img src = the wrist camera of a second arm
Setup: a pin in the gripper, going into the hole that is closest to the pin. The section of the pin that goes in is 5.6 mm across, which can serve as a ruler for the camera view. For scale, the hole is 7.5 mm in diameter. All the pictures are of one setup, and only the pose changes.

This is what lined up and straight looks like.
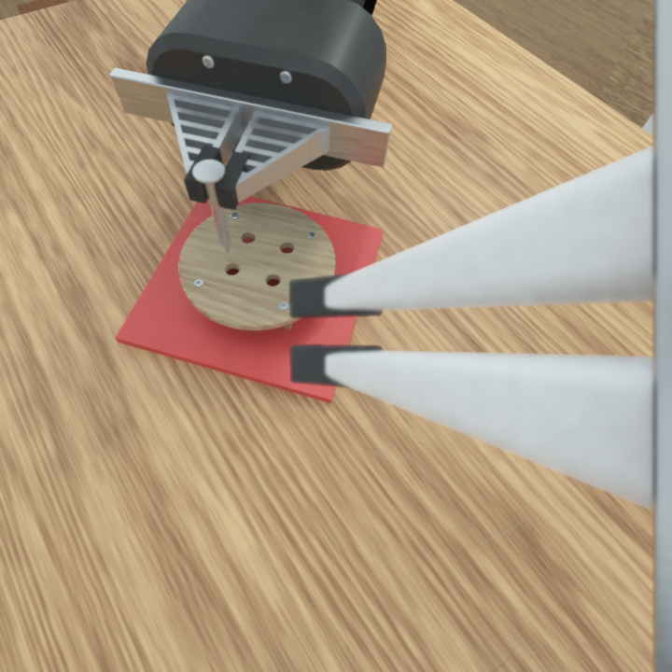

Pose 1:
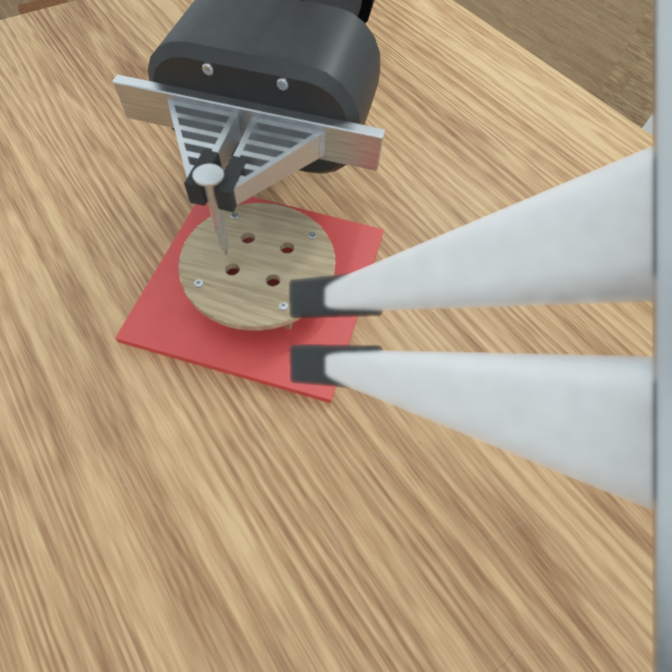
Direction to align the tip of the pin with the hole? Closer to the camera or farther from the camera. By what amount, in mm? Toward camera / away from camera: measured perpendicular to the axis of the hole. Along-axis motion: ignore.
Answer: 3.9 mm closer

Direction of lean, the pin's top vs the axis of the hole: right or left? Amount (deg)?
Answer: 1° right

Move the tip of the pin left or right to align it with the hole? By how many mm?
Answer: 1.1 mm right

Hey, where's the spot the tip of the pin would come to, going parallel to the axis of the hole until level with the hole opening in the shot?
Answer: (228, 263)

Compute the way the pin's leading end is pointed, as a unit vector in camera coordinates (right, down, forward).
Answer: [-0.05, 0.51, 0.86]

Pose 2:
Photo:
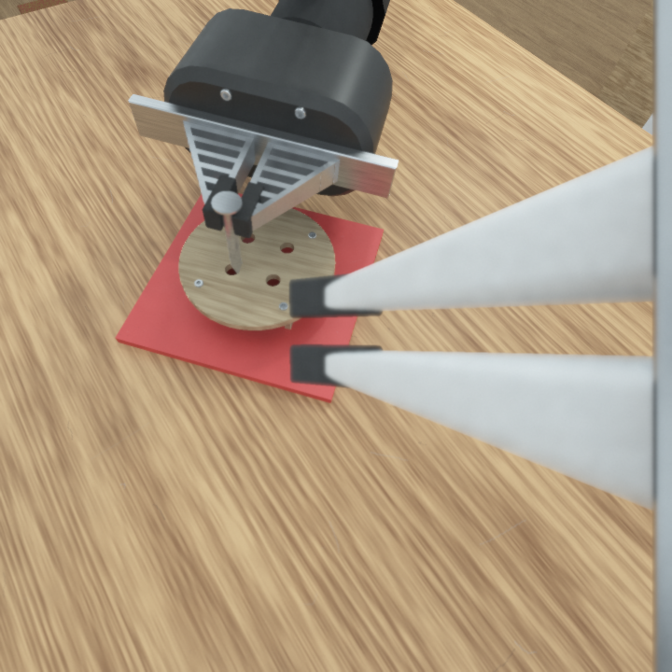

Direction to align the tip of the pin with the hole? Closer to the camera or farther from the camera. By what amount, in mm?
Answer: 3.3 mm farther

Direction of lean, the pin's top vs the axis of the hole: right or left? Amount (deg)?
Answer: 2° right

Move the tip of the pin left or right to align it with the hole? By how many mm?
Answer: 2.3 mm left

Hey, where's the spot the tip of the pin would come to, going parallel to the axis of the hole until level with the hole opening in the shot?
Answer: (237, 273)

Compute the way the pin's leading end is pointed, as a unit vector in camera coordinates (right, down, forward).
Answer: [-0.09, 0.47, 0.88]

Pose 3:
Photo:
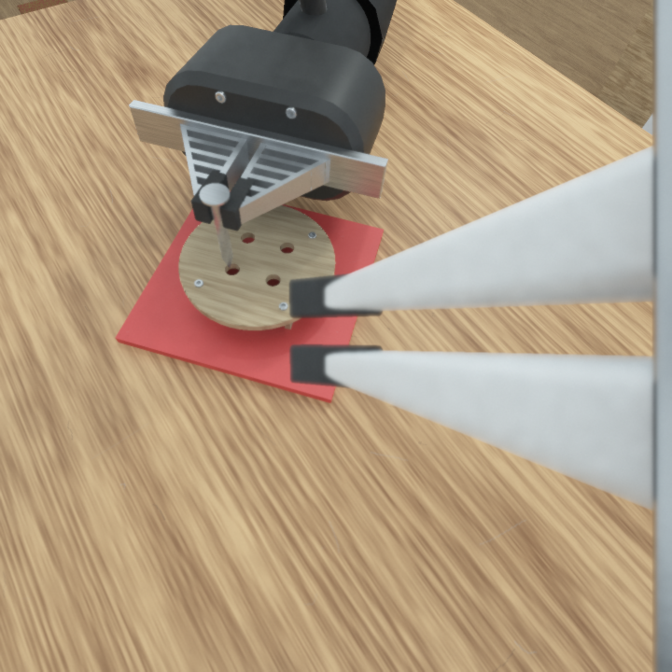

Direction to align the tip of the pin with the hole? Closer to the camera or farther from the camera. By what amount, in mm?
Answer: 1.7 mm closer

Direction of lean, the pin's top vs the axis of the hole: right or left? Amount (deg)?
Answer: 1° right

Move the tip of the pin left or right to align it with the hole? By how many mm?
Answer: 1.0 mm right

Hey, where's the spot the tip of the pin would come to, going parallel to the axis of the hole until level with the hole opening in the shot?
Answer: (229, 267)

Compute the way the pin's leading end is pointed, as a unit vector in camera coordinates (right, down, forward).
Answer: [-0.08, 0.48, 0.87]
